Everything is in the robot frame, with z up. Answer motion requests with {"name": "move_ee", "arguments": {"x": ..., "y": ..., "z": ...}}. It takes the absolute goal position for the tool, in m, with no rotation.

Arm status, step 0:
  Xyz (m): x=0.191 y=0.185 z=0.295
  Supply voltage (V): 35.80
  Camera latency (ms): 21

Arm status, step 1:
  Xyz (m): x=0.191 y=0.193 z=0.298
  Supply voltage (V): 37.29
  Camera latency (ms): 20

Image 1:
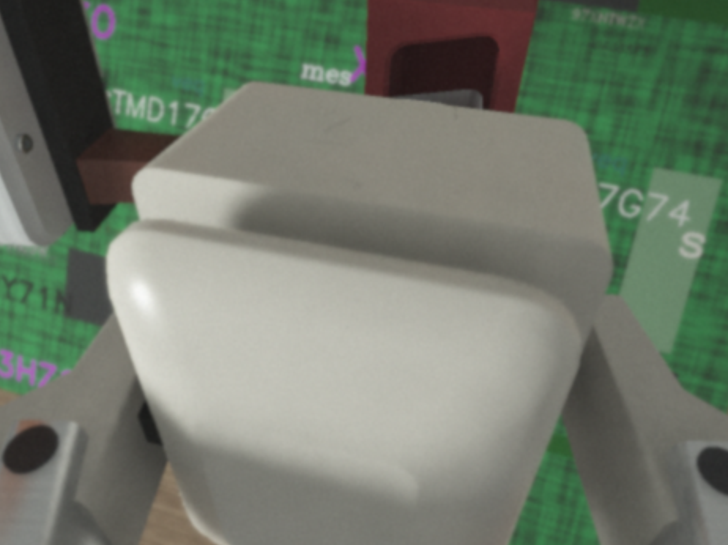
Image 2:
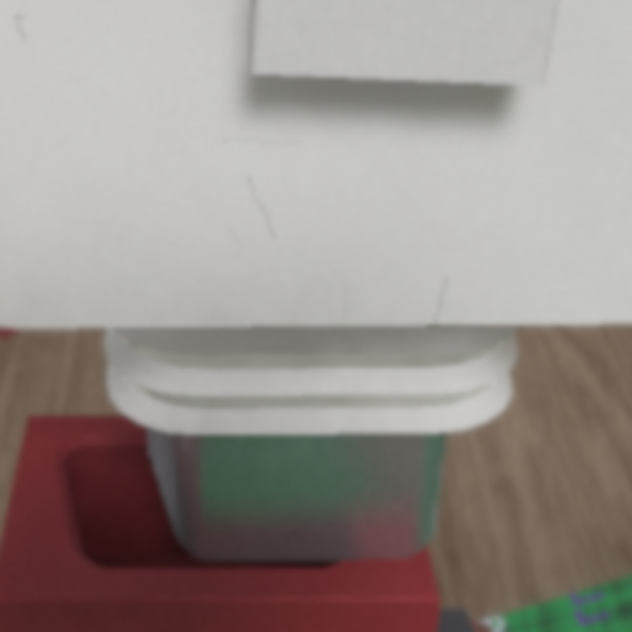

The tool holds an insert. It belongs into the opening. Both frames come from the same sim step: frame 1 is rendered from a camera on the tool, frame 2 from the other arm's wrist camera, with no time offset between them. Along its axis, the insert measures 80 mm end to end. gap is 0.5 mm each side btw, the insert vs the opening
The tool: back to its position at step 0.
{"name": "move_ee", "arguments": {"x": 0.191, "y": 0.185, "z": 0.295}}
